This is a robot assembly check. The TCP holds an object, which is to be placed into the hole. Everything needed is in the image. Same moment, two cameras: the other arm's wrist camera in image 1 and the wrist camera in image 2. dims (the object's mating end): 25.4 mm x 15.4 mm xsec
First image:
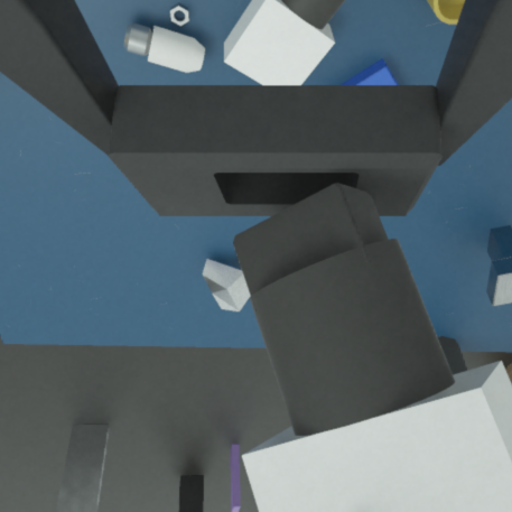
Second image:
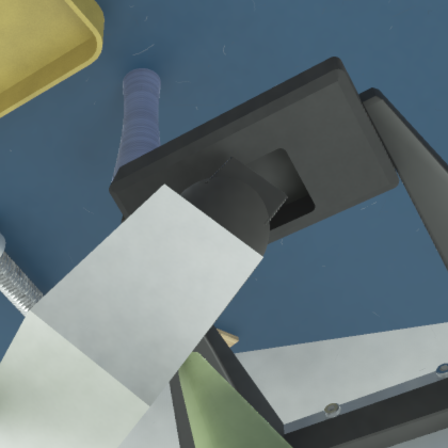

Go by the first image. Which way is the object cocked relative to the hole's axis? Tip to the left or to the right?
left
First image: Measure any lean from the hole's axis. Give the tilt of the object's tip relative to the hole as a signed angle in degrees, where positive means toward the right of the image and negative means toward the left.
-20°
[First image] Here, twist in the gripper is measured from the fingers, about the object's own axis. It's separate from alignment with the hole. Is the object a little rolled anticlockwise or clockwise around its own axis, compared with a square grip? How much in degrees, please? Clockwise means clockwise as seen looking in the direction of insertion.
clockwise, 28 degrees
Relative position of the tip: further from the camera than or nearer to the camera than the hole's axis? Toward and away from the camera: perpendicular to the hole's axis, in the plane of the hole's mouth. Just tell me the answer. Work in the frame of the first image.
further
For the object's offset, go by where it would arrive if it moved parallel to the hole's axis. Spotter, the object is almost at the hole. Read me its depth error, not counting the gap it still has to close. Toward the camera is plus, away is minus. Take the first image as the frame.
-0.7 mm
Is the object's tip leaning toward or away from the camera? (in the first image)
It's leaning toward the camera.
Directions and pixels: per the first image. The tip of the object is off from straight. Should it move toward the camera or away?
away
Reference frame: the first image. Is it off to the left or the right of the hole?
right
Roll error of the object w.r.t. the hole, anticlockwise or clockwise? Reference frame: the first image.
anticlockwise
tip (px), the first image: [300, 213]
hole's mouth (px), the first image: [287, 189]
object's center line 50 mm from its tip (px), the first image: [392, 465]
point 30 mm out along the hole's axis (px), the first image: [286, 340]
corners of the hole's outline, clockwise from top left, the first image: [212, 172], [359, 172], [352, 204], [226, 204]
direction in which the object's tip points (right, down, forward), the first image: [-0.34, -0.92, 0.20]
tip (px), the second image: [233, 212]
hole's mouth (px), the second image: [246, 203]
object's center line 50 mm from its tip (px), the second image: [134, 325]
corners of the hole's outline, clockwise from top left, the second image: [177, 197], [283, 146], [317, 209], [212, 256]
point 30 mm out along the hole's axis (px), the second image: [241, 254]
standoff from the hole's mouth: 4.8 mm
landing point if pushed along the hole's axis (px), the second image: [235, 205]
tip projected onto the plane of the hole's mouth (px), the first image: [300, 191]
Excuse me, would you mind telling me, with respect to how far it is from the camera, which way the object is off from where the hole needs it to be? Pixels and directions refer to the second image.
Too far from the camera
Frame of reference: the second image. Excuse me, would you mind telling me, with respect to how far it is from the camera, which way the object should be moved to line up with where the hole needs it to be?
Nearer the camera
